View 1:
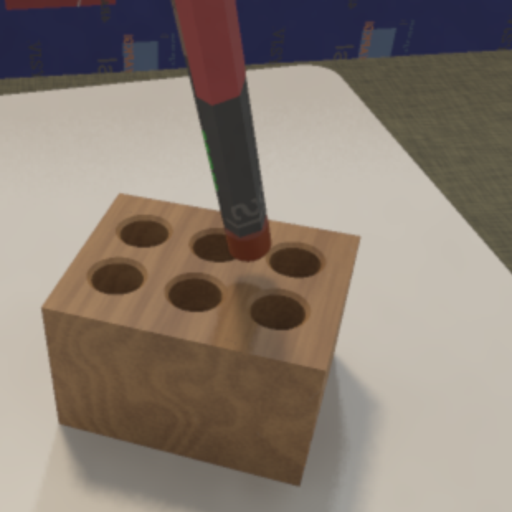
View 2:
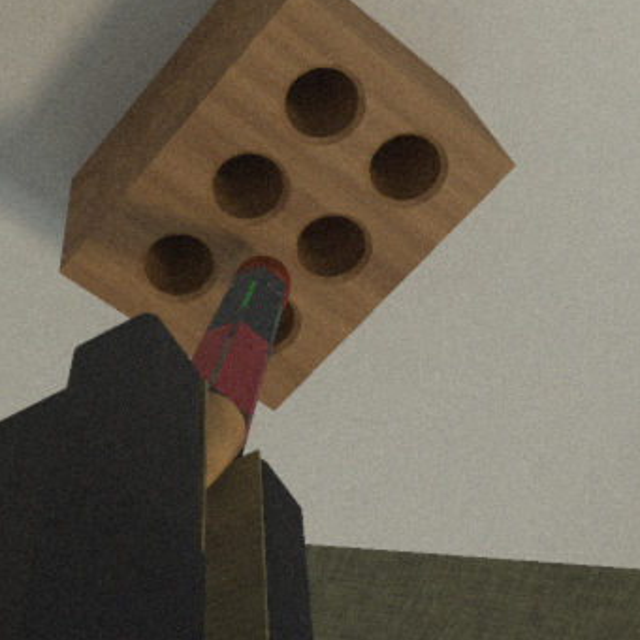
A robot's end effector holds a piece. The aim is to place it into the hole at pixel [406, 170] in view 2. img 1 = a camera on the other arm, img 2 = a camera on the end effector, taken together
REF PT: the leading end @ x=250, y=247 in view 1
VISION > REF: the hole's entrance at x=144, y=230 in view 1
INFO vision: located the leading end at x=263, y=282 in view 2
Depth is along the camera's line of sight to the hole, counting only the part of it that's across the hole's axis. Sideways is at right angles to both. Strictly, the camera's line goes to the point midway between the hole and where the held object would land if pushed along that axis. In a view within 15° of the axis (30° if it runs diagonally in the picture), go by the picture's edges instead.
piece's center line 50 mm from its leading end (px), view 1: x=220, y=88
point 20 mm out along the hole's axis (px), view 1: x=142, y=165
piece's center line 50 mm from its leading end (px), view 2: x=235, y=354
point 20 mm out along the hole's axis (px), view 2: x=431, y=217
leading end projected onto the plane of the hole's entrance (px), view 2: x=258, y=261
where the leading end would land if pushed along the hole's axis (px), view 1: x=247, y=273
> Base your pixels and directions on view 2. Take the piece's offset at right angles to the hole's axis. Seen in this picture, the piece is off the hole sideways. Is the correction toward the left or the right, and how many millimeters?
Toward the right, 32.3 mm
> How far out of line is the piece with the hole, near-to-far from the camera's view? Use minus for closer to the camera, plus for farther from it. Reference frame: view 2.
+8.1 mm
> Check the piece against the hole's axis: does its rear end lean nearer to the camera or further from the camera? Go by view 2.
nearer
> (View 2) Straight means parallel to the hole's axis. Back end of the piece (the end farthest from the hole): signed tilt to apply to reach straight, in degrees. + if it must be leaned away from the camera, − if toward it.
20°
